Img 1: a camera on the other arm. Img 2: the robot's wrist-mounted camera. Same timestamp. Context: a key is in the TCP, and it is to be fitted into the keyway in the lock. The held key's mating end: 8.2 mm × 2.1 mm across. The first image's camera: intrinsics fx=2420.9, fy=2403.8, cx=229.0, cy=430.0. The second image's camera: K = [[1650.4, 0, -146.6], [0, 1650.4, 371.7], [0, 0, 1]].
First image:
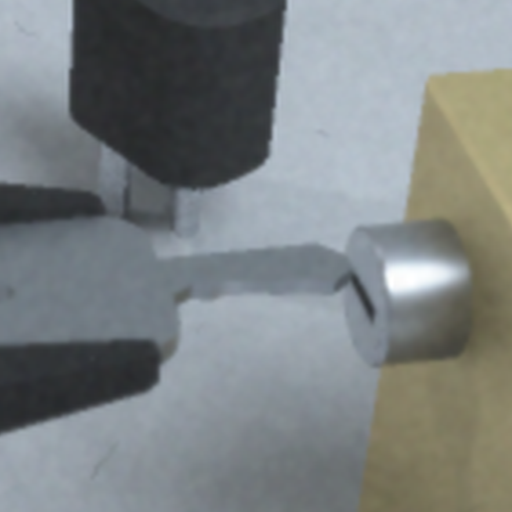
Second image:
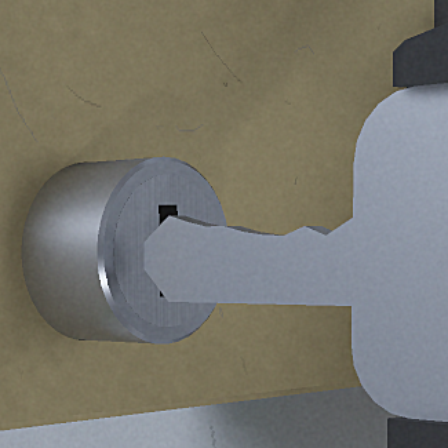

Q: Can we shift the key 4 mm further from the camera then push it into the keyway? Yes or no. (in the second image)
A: Yes. It's already straight, so go ahead.
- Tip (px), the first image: [349, 268]
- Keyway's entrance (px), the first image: [363, 296]
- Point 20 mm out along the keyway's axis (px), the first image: [205, 313]
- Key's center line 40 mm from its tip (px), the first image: [23, 300]
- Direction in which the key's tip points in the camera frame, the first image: [0.96, -0.11, 0.26]
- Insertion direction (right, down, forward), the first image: [0.96, -0.11, 0.26]
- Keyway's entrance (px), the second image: [168, 250]
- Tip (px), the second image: [152, 255]
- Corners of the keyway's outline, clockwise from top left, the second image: [158, 205], [177, 204], [178, 296], [159, 297]
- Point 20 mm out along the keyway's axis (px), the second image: [344, 248]
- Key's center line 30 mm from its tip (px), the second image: [440, 253]
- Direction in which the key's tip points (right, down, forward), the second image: [-0.58, -0.05, 0.81]
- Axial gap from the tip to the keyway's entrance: 2 mm
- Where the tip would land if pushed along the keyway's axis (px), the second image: [134, 255]
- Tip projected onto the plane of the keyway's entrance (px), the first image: [367, 266]
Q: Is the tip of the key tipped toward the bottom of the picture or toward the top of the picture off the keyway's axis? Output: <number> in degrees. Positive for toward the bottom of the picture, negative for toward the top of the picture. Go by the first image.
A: 0
